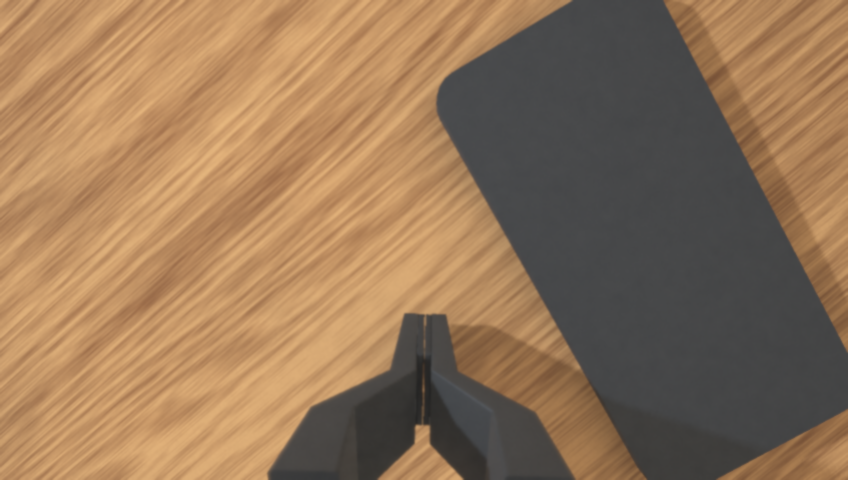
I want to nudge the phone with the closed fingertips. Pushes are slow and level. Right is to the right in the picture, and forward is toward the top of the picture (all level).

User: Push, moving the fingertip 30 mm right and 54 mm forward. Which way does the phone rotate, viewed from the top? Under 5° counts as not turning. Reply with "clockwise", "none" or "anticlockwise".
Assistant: clockwise

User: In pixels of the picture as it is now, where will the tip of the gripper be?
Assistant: [527, 164]

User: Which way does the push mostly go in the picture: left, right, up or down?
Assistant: up

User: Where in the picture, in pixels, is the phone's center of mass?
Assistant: [646, 244]

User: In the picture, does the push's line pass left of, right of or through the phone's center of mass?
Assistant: Left of it
